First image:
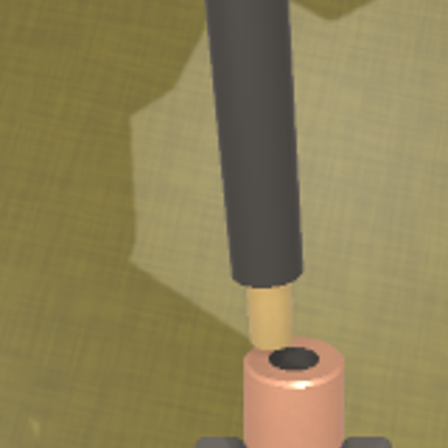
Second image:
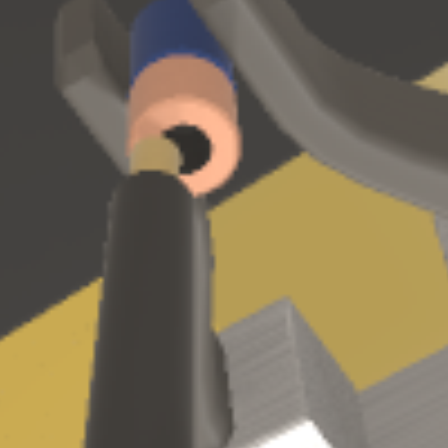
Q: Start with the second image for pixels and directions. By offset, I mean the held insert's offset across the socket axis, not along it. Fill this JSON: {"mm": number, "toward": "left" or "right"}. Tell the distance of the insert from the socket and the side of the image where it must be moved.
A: {"mm": 2.7, "toward": "right"}

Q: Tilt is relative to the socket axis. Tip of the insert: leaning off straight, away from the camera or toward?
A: Toward

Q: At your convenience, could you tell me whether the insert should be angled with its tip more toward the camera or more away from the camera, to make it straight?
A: Away

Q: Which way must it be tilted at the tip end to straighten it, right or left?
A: left

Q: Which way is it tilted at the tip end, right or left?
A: right

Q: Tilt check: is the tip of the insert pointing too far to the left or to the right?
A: right
